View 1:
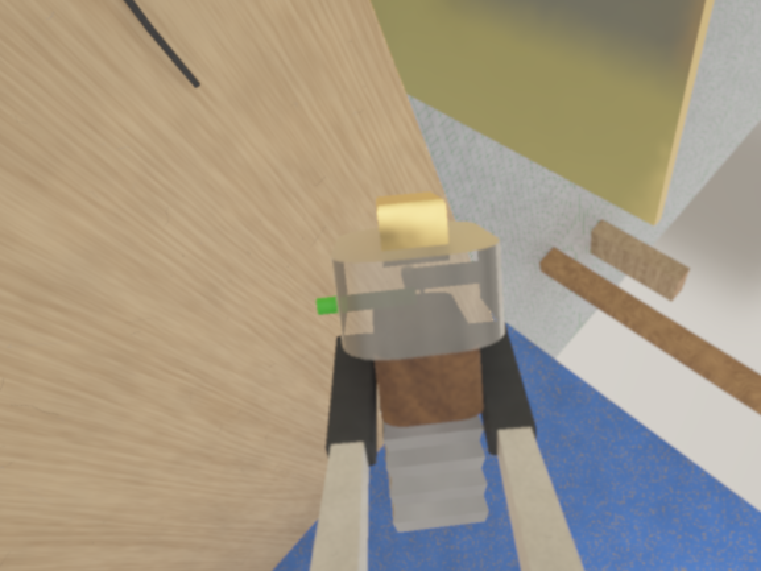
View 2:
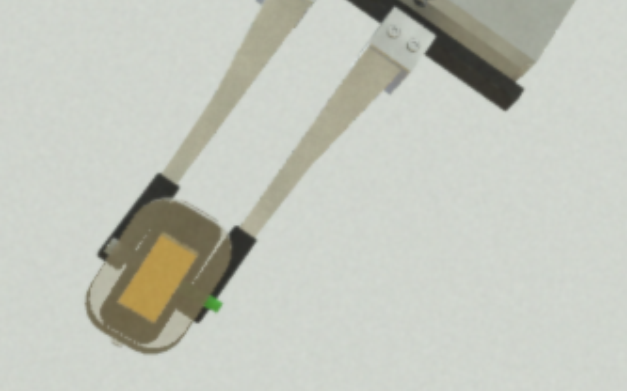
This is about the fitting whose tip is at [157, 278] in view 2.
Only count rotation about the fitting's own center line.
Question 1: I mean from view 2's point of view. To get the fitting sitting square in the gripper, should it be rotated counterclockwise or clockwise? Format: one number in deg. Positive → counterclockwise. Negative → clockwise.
-4
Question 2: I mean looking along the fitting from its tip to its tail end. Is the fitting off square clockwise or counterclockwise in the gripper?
counterclockwise
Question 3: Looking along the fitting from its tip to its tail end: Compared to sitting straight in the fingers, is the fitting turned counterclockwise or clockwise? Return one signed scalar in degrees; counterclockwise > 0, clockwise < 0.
+4
